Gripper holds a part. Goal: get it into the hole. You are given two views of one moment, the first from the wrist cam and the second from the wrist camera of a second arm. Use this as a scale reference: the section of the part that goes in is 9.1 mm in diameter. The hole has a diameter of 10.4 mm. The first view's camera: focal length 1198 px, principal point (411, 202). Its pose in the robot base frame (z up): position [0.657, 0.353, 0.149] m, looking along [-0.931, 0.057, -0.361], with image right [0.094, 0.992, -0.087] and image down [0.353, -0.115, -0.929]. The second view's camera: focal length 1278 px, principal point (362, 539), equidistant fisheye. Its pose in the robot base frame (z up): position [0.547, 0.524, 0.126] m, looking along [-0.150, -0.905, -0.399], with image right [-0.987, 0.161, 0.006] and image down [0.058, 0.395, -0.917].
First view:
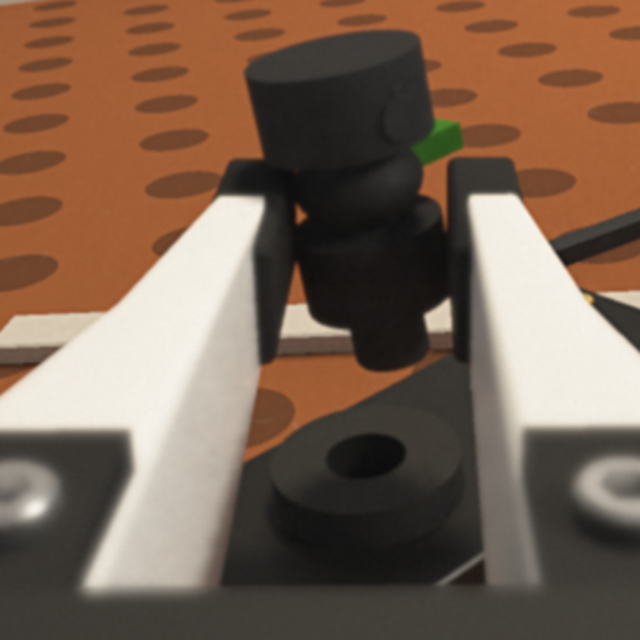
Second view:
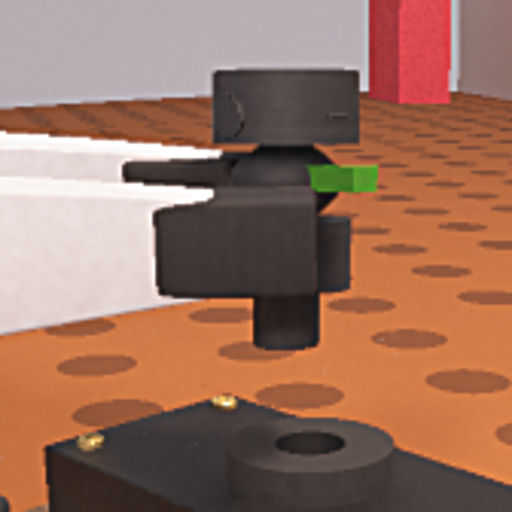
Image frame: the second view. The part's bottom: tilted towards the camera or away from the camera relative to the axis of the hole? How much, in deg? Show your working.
If it were straight, the part would be seen about 75° from end-on
It's seen about 80° from end-on
Its rear end leans 80 - 75 = 5° away from the camera, so its bottom points towards the camera
Final answer: Towards, 5°
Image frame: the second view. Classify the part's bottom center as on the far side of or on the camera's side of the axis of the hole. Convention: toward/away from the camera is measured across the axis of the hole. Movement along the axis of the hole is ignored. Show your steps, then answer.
The second view: bottom at (286, 345), hole at (310, 443)
The first view: bottom at (393, 354), hole at (365, 455)
Let g be the gap along the axis, d the offset away from the second view's camera, and s the offset to the right in the second view
s ≈ -3.2 mm
In the second view it looks 13.3 mm out along the axis: 0.94 g + 0.33 d = 13.3
In the first view it looks 4.7 mm across the axis (right is positive): -0.99 d + 0.12 s = 4.7
Solving: g = 16.0 mm, d = -5.1 mm
Final answer: Camera's side
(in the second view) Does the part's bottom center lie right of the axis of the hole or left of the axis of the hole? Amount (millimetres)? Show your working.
Bottom at (286, 345), hole at (310, 443)
Gap along the axis ≈ 15.9 mm
Pushed straight in, it lands at (287, 455)
Its miss has a component of 22.5 px left
Scale that way ≈ 7.06 px/mm
Offset = 22.5 / 7.06 = 3.2 mm
Final answer: Left, 3.2 mm
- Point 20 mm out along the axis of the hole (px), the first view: (349, 314)
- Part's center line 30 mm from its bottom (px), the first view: (344, 115)
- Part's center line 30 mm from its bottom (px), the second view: (285, 124)
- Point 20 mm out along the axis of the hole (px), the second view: (309, 307)
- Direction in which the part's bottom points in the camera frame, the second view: [-0.01, 0.95, 0.32]
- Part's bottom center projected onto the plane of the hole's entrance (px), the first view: (405, 467)
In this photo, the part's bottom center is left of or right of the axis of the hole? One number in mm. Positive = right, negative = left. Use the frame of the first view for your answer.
4.7
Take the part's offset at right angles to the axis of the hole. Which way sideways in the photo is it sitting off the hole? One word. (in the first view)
right
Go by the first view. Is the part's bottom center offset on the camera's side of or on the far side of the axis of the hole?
Camera's side
